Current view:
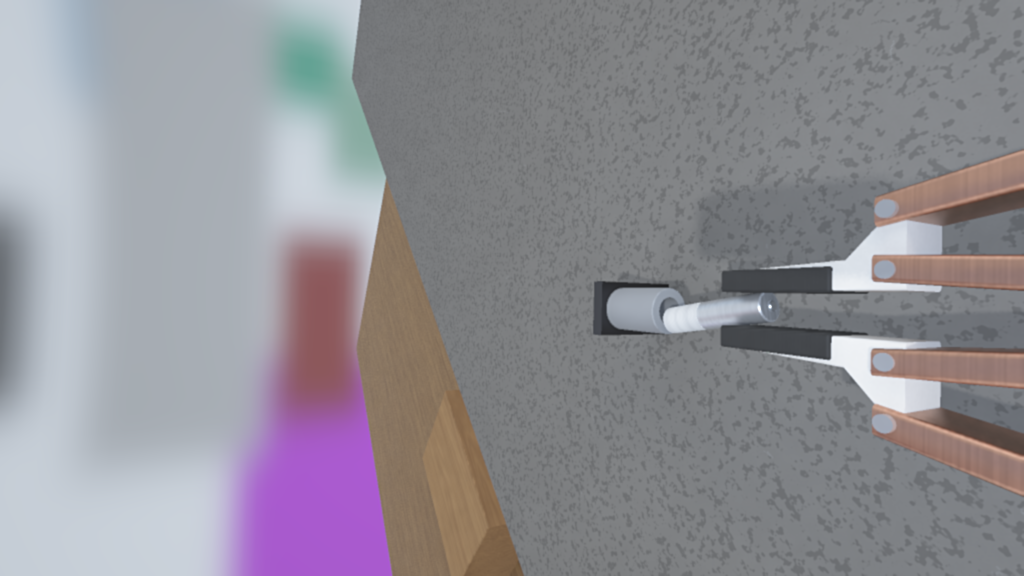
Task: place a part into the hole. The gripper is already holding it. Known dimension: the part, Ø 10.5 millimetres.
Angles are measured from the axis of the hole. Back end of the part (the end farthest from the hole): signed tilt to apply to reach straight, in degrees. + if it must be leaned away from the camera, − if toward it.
2°

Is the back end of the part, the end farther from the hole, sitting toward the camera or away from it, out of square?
Toward the camera

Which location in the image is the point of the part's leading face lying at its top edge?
(671, 308)

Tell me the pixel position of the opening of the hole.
(669, 311)

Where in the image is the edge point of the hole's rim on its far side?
(679, 311)

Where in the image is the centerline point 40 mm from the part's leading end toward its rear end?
(759, 307)

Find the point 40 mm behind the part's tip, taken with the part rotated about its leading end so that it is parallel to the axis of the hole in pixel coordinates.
(762, 327)

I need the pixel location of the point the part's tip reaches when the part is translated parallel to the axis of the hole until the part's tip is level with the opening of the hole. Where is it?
(666, 320)

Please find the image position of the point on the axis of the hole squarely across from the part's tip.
(675, 311)

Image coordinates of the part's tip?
(672, 320)

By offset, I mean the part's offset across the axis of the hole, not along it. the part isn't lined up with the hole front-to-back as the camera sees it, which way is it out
forward, toward the camera

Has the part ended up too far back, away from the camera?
No

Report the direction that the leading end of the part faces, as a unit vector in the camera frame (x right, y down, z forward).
[-0.43, 0.17, 0.89]
